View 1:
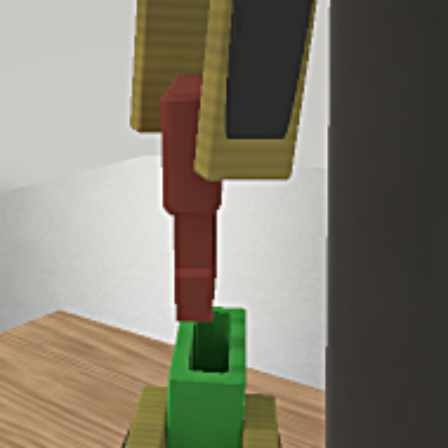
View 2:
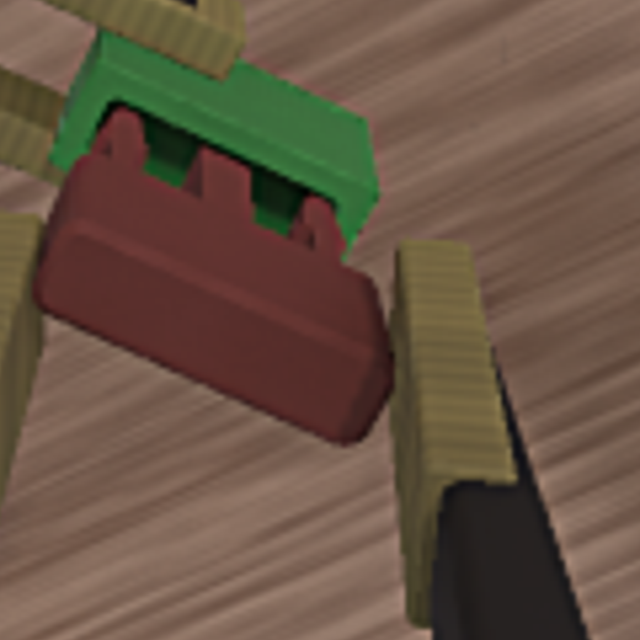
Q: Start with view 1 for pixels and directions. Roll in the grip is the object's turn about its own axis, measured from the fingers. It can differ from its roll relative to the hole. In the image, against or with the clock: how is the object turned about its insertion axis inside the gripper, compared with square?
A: with the clock
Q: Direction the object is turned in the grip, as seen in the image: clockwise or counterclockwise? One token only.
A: clockwise
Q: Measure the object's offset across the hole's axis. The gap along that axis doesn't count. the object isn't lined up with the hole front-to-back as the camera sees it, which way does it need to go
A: back, away from the camera
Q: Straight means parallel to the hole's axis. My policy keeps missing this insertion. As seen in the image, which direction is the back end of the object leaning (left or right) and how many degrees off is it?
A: Left, 3 degrees
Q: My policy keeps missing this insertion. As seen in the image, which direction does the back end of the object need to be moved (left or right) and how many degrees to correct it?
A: Right, 3 degrees
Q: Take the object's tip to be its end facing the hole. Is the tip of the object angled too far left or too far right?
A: Too far right
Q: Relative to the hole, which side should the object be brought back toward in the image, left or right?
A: Right
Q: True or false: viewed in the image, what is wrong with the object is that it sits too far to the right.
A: False
